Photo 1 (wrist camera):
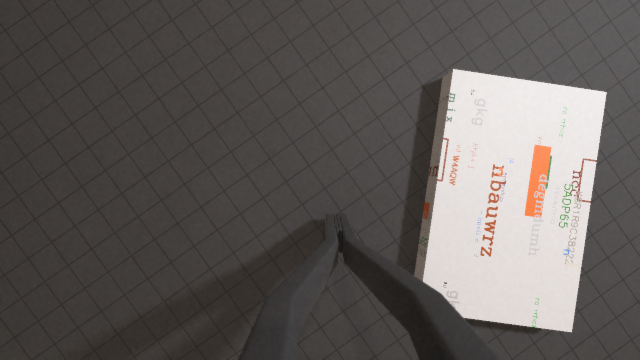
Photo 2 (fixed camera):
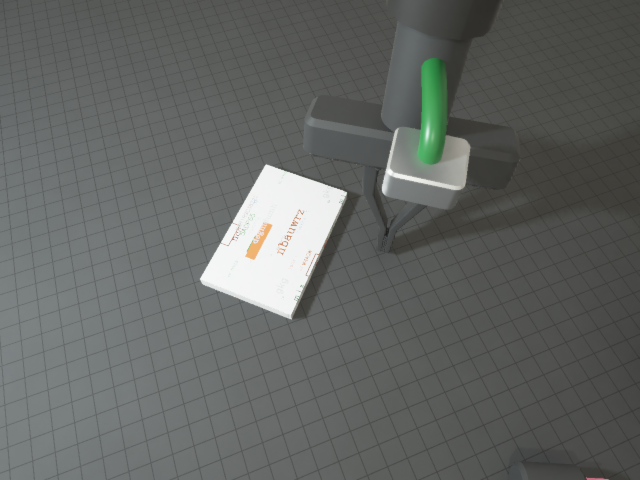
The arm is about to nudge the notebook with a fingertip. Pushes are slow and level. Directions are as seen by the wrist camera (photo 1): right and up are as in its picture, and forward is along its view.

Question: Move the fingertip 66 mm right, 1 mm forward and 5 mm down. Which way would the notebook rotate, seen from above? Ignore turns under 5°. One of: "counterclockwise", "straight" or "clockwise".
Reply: counterclockwise

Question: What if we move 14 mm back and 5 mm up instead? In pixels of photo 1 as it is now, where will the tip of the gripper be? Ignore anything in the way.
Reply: (337, 217)

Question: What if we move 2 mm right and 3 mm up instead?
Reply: (338, 218)

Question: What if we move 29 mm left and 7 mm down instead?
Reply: (281, 236)
